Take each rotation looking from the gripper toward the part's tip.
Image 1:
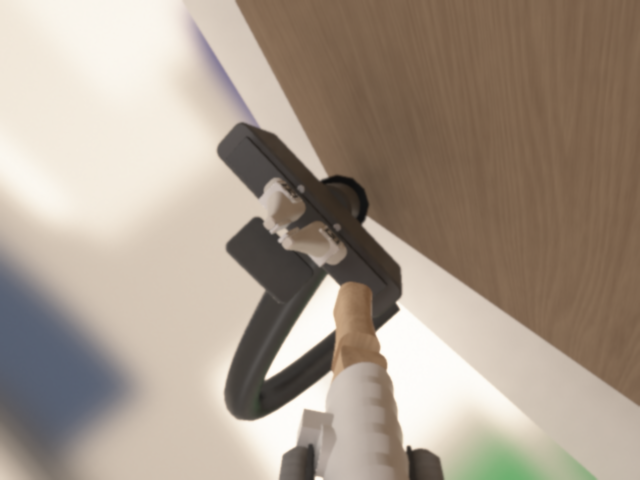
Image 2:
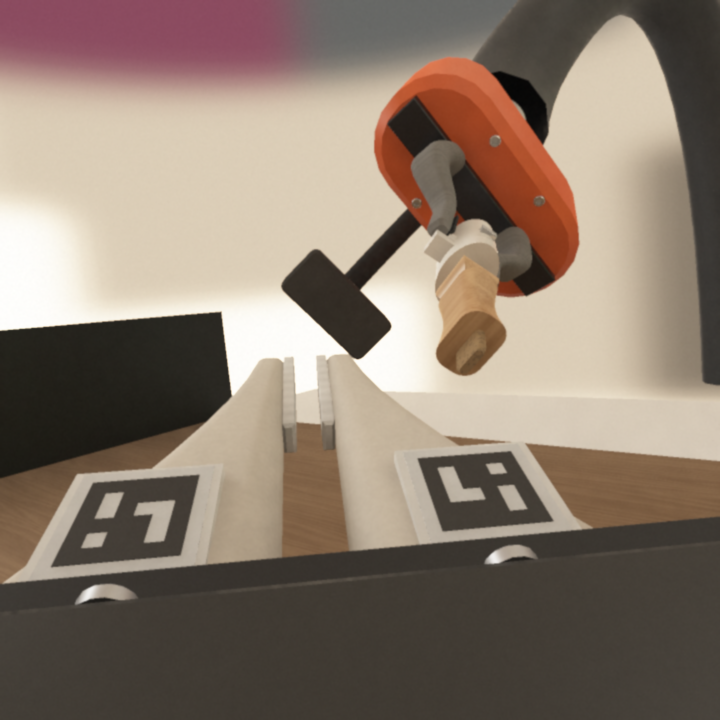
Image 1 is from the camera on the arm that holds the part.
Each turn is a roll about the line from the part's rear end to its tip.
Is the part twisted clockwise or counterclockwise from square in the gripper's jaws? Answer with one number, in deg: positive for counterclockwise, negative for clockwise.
-16

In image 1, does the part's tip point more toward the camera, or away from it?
away

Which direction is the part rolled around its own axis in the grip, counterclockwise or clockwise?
clockwise
